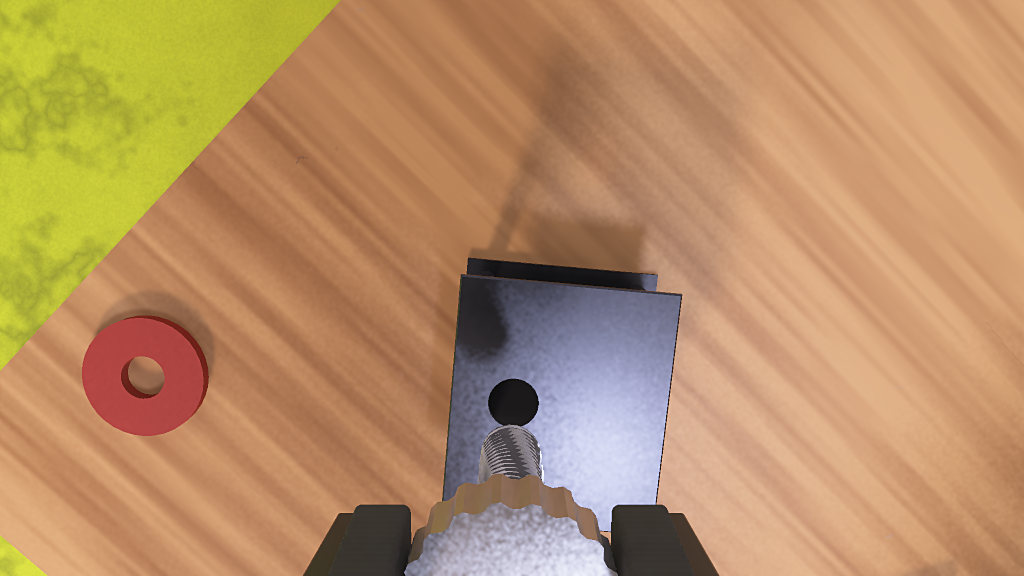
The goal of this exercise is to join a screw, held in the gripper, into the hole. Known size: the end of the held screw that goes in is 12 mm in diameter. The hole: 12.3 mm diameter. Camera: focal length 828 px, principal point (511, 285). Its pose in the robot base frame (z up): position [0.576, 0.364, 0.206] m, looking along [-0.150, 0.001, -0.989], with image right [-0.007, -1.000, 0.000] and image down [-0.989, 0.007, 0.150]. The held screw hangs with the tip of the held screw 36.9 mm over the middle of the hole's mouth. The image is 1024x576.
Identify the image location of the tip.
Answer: (510, 452)
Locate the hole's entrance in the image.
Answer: (513, 403)
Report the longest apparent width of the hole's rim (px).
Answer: 51
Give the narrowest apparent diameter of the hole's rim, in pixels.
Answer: 49
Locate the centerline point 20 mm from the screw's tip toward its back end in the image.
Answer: (510, 493)
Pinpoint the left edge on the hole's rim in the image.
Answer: (488, 403)
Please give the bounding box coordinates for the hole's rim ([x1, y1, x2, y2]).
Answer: [488, 378, 538, 427]
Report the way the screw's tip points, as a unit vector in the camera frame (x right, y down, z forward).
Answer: [0.00, -0.15, 0.99]
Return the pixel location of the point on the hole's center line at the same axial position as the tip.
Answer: (513, 457)
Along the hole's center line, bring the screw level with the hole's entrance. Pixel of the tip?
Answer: (510, 398)
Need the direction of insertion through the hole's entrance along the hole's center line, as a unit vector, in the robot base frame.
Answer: [0.00, 0.00, -1.00]
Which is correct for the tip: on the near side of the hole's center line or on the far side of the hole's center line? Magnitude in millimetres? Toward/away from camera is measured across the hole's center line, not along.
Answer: 1.1 mm to the near side
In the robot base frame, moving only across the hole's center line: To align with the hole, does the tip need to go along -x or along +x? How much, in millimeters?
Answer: 1.1 mm -x
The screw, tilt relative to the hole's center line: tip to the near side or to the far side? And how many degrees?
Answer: 0°
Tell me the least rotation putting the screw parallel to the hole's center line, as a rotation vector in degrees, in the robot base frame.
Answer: [0, 0, 0]
